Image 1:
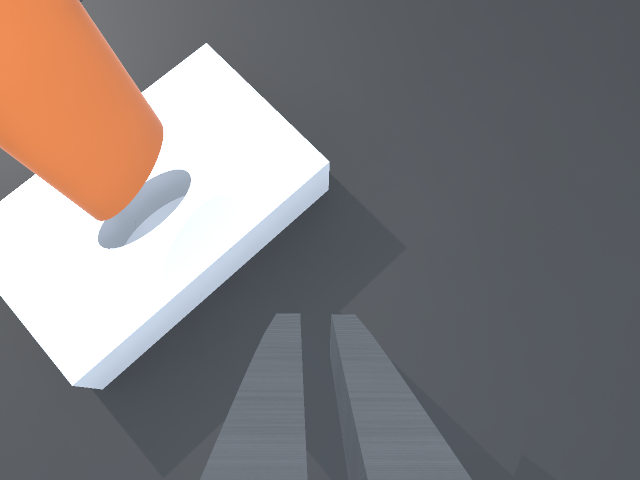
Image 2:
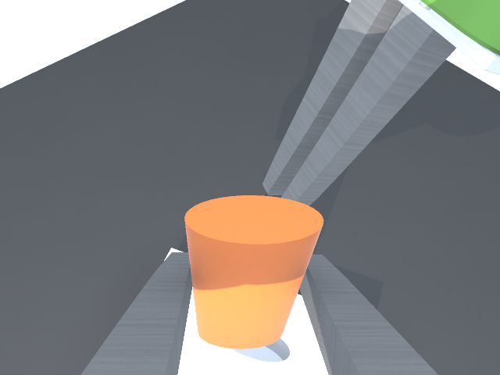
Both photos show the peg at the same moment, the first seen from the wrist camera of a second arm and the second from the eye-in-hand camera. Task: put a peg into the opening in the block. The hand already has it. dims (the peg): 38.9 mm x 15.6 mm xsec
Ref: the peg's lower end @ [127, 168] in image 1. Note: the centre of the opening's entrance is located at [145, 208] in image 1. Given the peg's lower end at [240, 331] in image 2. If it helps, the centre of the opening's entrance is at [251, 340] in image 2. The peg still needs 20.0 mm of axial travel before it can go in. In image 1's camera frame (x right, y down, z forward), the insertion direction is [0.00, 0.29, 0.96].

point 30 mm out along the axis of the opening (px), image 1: [116, 174]
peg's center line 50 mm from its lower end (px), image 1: [48, 83]
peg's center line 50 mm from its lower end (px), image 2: [245, 291]
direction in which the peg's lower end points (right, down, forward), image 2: [-0.06, 0.54, 0.84]
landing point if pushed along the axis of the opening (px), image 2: [239, 346]
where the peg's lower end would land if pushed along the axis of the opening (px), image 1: [145, 191]

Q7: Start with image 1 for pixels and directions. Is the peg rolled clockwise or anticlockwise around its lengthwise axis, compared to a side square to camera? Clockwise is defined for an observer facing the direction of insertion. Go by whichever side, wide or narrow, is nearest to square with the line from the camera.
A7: anticlockwise

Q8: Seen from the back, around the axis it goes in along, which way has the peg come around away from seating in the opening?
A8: Counterclockwise

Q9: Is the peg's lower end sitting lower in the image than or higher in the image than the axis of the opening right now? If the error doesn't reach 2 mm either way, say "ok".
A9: higher

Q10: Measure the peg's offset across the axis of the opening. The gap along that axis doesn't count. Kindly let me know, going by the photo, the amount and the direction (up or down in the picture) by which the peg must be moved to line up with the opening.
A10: Down, 6.5 mm
